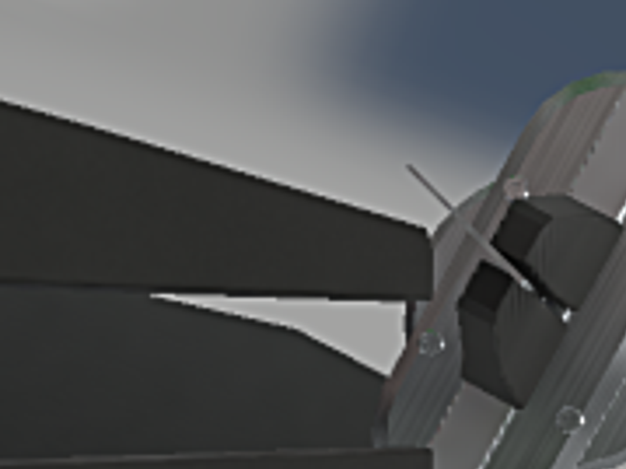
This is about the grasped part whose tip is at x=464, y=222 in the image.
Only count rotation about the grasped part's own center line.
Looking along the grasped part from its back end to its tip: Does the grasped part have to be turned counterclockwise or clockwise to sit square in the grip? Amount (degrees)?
Clockwise, 17°
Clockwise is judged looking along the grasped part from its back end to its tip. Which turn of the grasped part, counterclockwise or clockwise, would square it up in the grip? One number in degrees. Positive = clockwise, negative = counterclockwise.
+17
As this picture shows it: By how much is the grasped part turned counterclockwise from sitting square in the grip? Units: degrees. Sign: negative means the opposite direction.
-17
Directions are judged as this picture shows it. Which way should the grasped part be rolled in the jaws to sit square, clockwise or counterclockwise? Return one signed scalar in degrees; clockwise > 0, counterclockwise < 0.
-17
